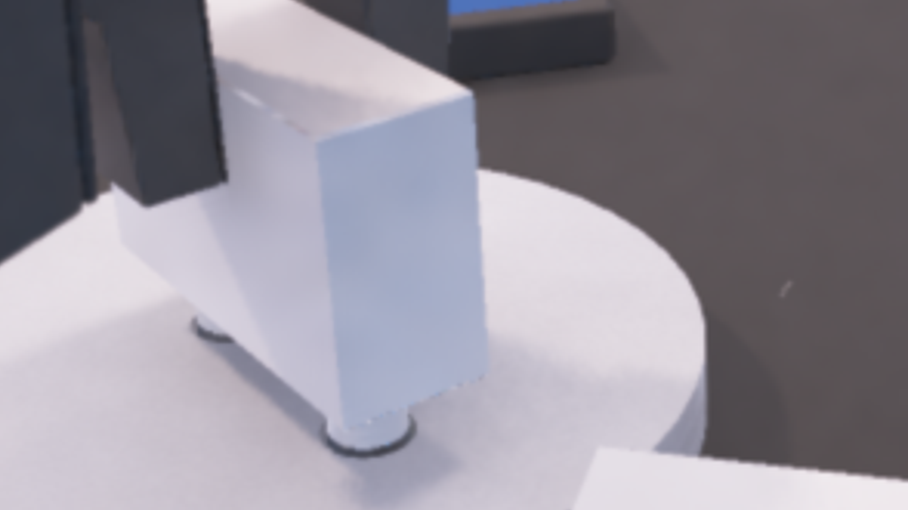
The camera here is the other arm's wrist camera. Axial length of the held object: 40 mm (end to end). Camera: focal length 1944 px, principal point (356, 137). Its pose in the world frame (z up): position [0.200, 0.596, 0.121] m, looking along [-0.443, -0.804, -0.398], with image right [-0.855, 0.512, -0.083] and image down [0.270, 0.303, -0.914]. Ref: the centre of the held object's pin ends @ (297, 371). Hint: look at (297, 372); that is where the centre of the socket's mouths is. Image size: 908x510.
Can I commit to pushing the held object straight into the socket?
Yes. It's lined up and straight, so guide it straight in.
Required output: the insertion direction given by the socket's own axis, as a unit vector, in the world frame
[0.00, 0.00, -1.00]
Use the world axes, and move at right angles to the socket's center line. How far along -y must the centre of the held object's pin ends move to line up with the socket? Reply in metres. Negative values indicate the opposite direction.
+0.0001
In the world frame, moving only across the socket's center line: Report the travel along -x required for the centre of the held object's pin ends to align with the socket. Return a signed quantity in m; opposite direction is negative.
0.0000
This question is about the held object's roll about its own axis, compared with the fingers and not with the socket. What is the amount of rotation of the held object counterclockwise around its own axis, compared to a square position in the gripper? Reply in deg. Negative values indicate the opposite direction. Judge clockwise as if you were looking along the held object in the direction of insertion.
0
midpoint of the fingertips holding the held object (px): (273, 139)
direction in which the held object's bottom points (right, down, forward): [0.08, 0.91, 0.40]
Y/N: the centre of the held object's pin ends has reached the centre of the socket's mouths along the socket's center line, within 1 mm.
yes
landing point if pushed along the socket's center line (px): (297, 373)
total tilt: 0°
